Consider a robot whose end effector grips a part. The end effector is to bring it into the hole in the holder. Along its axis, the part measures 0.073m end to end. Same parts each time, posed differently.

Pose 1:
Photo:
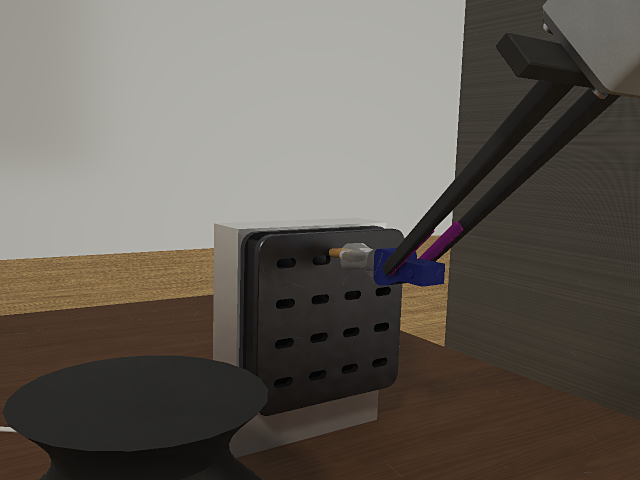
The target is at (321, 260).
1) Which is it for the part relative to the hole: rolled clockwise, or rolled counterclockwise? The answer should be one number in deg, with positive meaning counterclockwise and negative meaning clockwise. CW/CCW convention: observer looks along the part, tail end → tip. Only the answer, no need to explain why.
0

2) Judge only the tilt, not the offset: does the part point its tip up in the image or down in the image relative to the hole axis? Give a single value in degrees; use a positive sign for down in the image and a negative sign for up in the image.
0

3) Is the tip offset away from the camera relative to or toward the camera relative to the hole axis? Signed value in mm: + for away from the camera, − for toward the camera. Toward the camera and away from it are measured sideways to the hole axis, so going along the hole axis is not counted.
+6

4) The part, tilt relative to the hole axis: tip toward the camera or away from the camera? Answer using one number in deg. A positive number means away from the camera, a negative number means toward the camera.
0

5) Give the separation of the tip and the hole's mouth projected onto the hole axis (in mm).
3 mm

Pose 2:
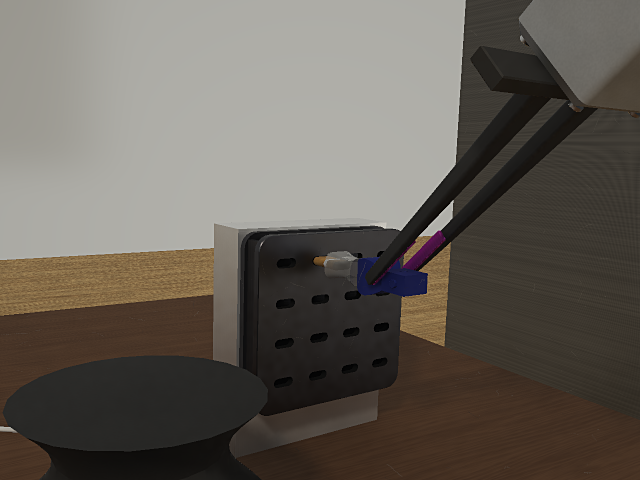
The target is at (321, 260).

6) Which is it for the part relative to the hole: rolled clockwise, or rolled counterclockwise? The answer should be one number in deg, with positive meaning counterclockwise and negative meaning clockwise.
0

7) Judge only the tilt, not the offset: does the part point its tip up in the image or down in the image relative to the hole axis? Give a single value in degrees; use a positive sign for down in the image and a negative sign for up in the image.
0

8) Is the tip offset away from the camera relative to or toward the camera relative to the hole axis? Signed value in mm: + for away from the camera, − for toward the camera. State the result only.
0

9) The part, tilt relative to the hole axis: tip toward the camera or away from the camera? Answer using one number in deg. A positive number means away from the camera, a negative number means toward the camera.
0

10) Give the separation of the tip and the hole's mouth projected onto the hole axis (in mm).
0 mm

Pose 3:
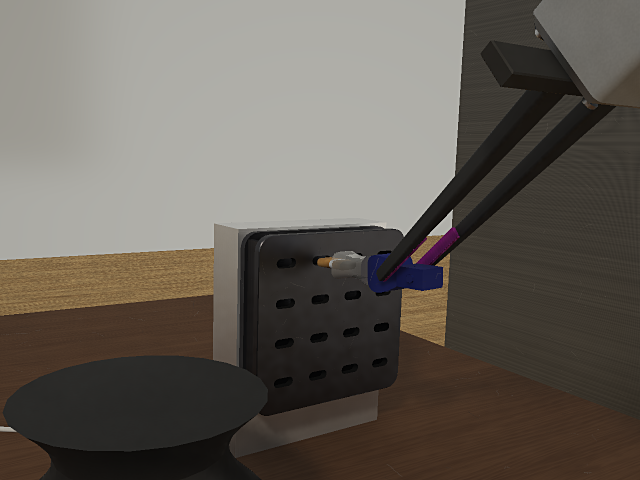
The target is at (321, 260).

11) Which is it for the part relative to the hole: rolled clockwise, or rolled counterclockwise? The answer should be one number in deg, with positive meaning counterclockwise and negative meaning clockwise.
0

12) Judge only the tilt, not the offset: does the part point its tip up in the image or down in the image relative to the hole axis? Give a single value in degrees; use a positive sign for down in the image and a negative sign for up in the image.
+4

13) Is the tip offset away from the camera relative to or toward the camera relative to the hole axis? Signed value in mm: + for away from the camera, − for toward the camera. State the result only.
-2

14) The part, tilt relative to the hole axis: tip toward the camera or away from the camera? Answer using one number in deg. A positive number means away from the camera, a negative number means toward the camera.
-5

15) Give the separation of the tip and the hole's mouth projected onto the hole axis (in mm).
6 mm

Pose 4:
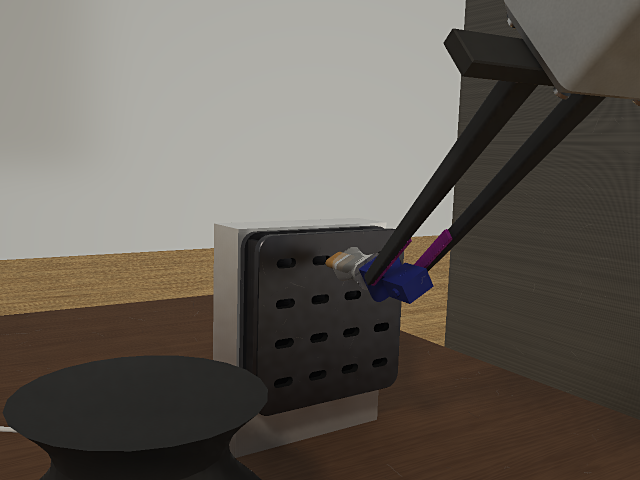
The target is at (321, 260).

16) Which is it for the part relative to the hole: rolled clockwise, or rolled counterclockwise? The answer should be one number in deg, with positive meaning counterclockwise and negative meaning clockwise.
+30

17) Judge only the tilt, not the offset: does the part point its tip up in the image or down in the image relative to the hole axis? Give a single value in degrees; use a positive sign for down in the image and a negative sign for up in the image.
-2

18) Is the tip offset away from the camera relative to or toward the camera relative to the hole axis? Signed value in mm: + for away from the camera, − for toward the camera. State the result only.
-1

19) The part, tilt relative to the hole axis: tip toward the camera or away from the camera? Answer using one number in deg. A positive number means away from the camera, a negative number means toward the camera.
+7

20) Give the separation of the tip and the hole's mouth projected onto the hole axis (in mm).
11 mm

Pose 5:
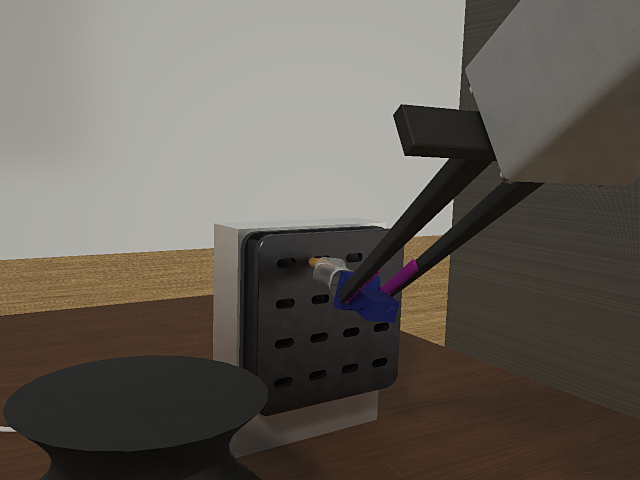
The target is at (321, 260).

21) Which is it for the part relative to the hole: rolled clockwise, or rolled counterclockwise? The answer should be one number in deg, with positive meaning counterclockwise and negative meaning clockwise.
-7

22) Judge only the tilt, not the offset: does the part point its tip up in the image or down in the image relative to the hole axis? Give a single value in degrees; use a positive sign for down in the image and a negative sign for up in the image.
-11

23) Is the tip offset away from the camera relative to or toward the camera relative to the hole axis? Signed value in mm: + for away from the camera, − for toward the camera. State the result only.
-4

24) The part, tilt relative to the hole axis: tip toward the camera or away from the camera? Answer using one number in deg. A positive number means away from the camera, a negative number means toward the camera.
+9

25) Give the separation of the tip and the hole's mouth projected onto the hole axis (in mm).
2 mm
